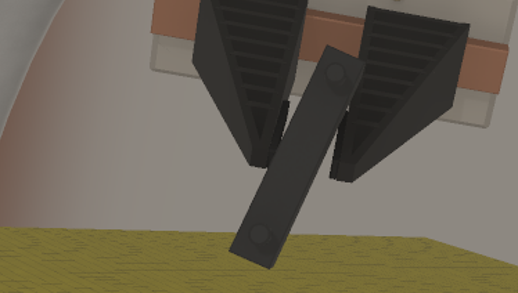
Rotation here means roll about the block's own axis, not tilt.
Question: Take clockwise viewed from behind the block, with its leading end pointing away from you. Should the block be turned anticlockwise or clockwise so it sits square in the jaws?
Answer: clockwise
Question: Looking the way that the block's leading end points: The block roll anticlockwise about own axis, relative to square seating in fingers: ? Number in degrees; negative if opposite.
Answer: 14
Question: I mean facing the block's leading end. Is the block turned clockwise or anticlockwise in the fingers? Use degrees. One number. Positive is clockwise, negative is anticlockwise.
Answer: 14
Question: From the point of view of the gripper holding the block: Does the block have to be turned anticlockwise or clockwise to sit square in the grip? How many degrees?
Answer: clockwise, 14 degrees
